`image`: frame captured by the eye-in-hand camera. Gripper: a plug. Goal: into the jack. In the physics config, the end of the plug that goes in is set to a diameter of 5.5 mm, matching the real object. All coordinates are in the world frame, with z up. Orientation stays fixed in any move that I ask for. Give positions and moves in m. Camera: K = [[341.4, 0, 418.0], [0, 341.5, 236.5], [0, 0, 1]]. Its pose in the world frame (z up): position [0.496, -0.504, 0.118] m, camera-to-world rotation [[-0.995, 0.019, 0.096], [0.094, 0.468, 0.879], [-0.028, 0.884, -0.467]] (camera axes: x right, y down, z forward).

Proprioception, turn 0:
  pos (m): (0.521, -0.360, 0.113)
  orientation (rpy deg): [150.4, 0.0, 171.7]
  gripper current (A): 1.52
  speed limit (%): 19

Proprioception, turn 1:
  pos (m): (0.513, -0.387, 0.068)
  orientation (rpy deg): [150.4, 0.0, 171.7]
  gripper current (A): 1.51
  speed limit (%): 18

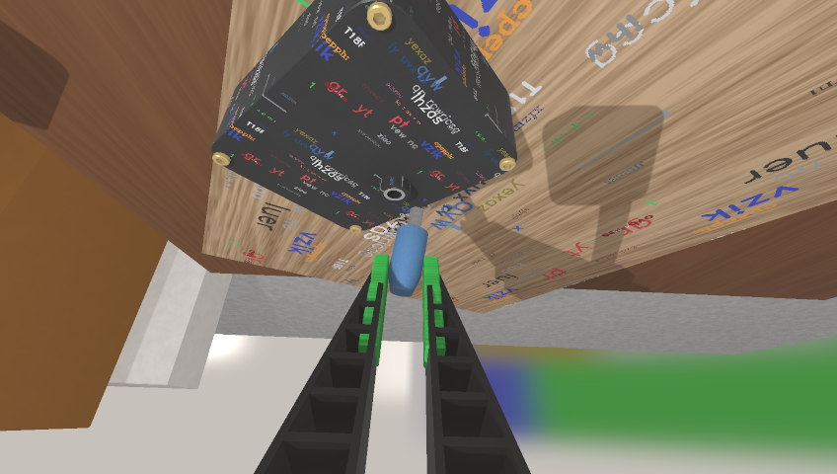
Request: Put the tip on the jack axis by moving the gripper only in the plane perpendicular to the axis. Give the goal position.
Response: (0.523, -0.388, 0.068)

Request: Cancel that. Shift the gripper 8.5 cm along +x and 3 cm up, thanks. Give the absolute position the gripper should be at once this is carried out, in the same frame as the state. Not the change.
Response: (0.598, -0.387, 0.098)
